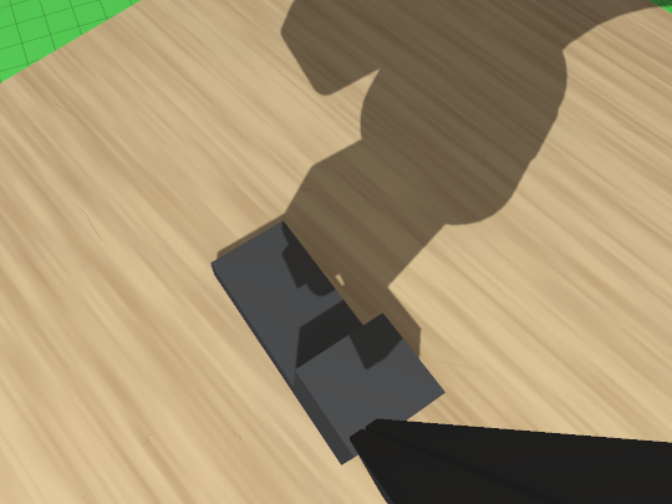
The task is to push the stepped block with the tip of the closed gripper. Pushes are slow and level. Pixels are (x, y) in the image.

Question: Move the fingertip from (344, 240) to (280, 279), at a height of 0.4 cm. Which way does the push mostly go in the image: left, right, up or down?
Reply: left

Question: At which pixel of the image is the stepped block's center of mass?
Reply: (330, 355)

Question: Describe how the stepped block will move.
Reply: It slides, and turns counterclockwise by about 20° (seen from above).
